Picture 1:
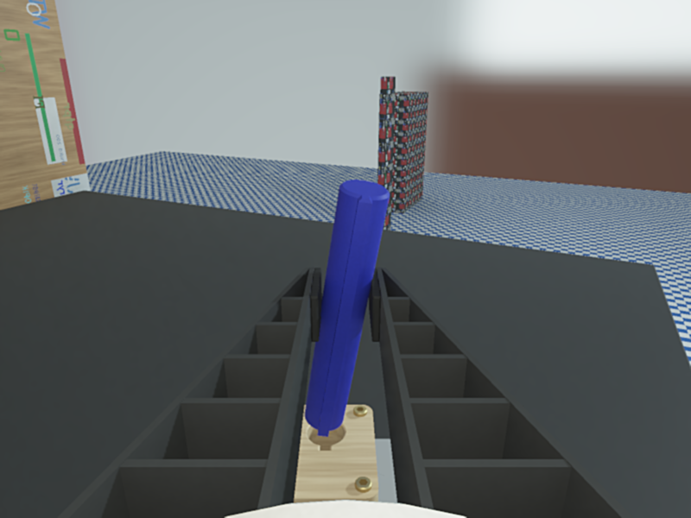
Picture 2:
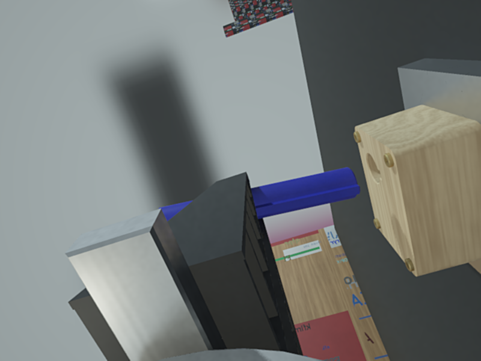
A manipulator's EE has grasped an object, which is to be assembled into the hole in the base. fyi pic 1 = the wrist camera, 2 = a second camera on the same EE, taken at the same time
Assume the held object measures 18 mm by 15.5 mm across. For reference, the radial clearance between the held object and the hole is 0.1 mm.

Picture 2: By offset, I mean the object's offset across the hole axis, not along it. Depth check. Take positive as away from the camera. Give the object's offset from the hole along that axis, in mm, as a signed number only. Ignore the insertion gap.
-6.7

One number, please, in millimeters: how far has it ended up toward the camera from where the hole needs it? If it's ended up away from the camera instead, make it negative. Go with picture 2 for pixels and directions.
+6.7 mm

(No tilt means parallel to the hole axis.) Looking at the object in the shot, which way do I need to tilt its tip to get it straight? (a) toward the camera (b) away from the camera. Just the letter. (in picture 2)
a

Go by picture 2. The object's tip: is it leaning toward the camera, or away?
away

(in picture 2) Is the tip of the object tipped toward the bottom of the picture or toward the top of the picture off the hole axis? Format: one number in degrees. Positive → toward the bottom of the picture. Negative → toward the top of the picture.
+5

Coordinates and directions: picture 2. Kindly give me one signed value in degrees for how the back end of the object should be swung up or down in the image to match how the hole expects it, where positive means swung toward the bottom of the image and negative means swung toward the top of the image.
+5°
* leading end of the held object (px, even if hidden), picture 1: (323, 417)
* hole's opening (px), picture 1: (325, 431)
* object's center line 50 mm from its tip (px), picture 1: (342, 312)
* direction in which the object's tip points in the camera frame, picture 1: [-0.15, 0.87, 0.46]
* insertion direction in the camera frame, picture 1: [0.00, 0.93, 0.35]
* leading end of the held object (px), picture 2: (351, 182)
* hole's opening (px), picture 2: (372, 168)
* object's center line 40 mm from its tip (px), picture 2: (273, 199)
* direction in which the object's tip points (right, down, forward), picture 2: [0.98, -0.21, 0.05]
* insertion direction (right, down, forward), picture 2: [0.95, -0.30, -0.12]
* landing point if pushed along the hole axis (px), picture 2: (378, 174)
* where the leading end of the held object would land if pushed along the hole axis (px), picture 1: (324, 444)

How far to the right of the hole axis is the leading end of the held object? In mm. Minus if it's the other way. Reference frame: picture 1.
-0.7
